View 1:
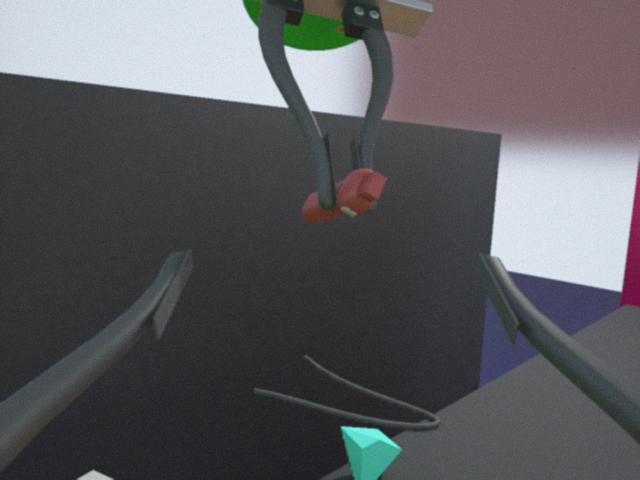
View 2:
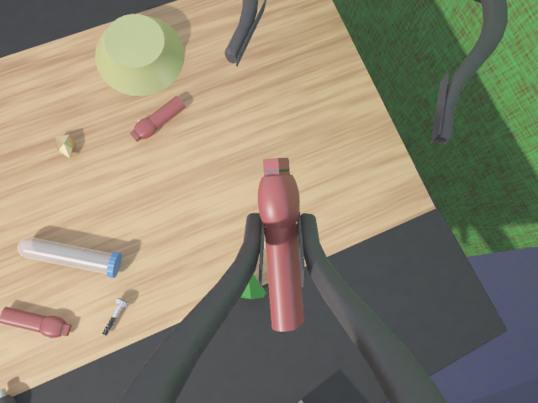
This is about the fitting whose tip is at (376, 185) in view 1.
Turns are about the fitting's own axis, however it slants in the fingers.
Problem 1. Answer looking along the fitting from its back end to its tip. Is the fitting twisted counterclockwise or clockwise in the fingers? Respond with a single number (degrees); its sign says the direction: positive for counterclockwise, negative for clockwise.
+24

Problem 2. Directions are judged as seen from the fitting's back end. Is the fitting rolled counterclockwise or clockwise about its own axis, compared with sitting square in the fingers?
counterclockwise

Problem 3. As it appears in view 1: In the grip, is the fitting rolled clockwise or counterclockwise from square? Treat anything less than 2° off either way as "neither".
clockwise
